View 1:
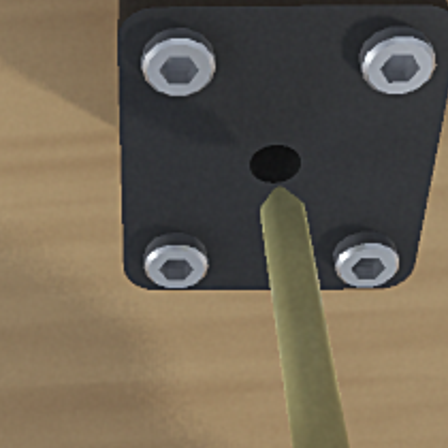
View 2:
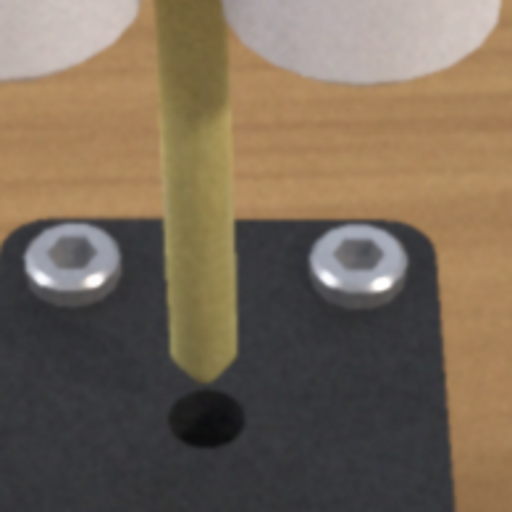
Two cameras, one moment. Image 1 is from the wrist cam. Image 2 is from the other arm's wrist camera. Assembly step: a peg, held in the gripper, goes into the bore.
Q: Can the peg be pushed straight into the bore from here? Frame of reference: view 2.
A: Yes. It's lined up and straight, so push it straight in.
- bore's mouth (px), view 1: (275, 164)
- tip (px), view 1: (279, 191)
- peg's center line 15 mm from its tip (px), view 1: (301, 324)
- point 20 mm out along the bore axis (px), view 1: (304, 338)
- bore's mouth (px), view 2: (206, 418)
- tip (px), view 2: (204, 375)
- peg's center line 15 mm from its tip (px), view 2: (198, 201)
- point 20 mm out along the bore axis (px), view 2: (199, 191)
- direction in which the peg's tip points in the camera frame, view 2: [0.05, 0.73, 0.68]
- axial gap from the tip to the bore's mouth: 3.9 mm
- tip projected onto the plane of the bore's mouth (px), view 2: (205, 416)
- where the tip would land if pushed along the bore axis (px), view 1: (274, 162)
